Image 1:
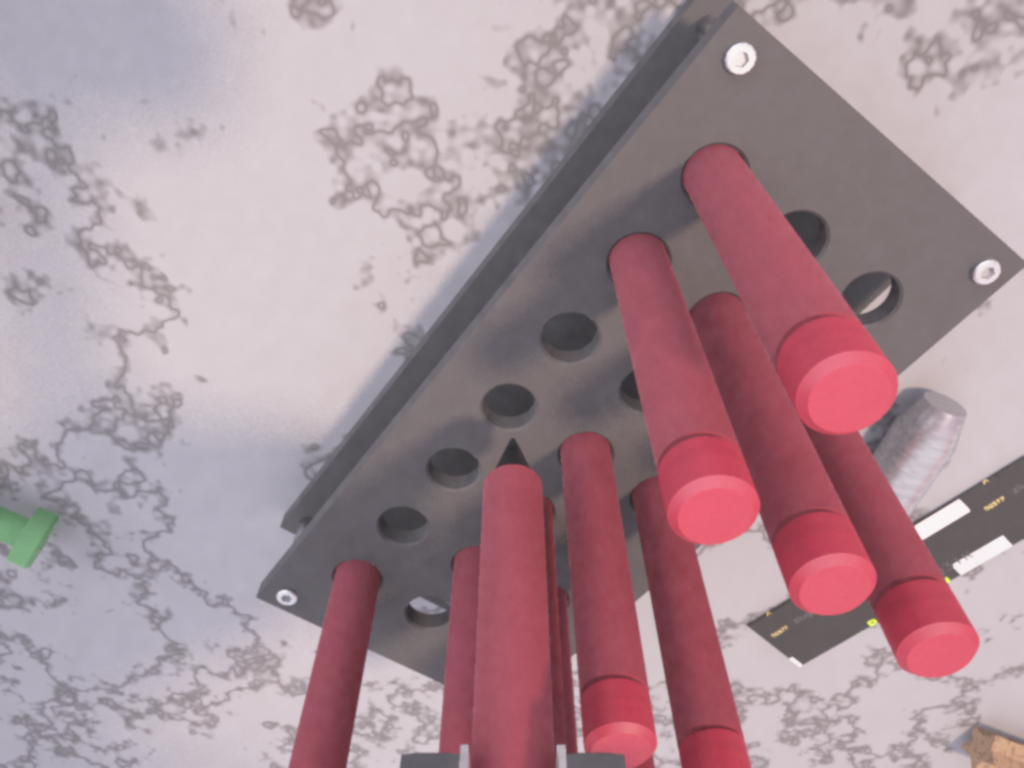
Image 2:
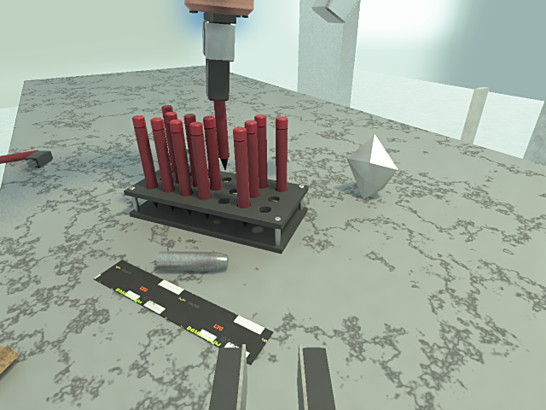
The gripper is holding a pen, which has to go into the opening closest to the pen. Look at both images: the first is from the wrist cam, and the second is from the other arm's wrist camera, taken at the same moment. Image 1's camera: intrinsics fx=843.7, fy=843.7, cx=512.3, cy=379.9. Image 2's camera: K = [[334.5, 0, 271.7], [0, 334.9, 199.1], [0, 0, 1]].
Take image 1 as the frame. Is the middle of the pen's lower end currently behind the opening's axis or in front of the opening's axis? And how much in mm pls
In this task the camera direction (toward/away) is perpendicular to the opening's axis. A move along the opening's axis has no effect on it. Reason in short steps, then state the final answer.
Image 1: leading end at (512, 440), opening at (509, 408)
Image 2: leading end at (225, 170), opening at (226, 179)
Let g be the gap along the axis, d the offset away from image 1's camera, and s the offset to the right in image 1
s ≈ 0.7 mm
In image 1 it looks 6.1 mm out along the axis: 0.57 g + 0.83 d = 6.1
In image 2 it looks 9.1 mm out along the axis: 0.9 g - 0.04 d - 0.43 s = 9.1
Solving: g = 10.5 mm, d = 0.2 mm
So: Behind, 0.2 mm
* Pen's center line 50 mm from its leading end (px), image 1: (512, 652)
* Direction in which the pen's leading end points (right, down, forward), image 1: [0.00, -0.54, 0.84]
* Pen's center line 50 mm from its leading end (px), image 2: (221, 120)
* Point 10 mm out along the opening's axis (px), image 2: (225, 170)
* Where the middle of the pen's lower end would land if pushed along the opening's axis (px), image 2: (226, 179)
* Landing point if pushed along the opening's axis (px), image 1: (512, 409)
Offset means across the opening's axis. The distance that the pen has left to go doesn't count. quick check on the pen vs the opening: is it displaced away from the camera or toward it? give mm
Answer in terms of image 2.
toward the camera, 0.7 mm
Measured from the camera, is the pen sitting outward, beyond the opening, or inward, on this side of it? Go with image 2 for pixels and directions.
Inward
